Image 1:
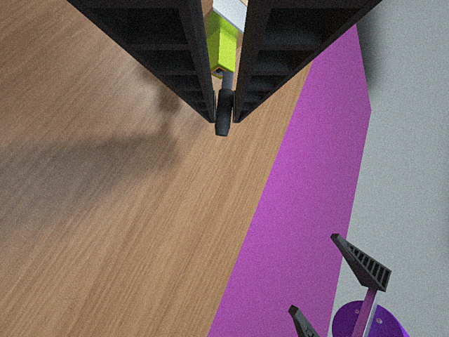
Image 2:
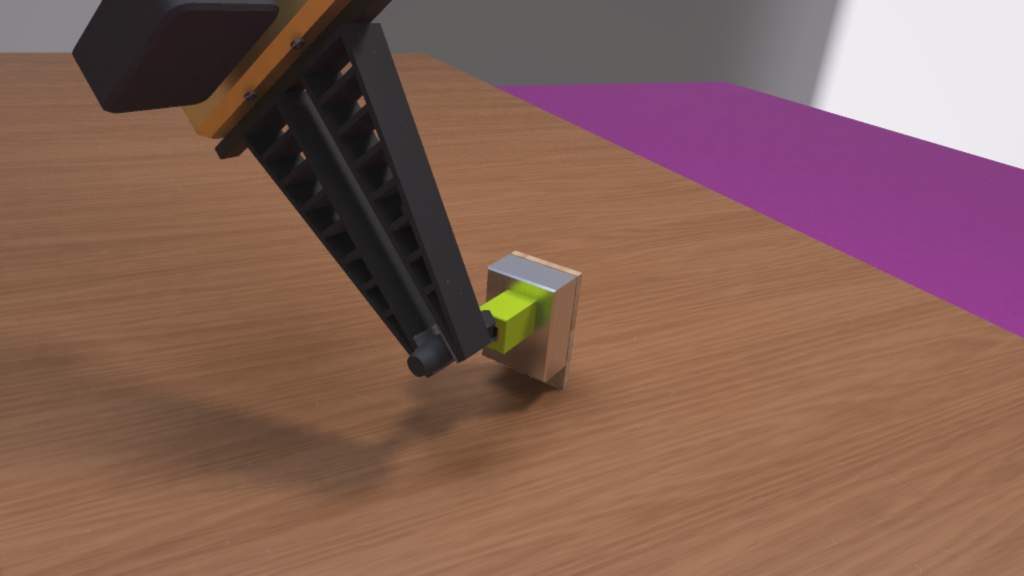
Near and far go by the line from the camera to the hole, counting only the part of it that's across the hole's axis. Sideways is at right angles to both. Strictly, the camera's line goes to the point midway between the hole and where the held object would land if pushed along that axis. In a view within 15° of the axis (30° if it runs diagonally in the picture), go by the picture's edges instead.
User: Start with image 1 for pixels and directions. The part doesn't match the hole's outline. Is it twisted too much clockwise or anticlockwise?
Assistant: anticlockwise
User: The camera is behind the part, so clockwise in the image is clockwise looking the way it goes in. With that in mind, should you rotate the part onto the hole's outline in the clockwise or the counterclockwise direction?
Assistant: Rotate it in the clockwise direction.
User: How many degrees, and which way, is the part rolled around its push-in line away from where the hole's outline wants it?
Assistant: 41° counterclockwise.
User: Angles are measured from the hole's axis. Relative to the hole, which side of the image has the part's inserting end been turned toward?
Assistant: Right
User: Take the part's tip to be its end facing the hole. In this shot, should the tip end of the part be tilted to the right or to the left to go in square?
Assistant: It should be tilted to the left.
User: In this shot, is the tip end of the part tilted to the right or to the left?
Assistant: It's tilted to the right.
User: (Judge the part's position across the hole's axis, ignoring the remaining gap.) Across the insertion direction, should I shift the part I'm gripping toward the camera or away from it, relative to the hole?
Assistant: I should shift it away from the camera.
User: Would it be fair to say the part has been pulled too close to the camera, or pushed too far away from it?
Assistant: pulled
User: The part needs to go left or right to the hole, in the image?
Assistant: Left
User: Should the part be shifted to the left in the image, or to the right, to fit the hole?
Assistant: It should be shifted to the left.
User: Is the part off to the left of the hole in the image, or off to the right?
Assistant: It's off to the right.
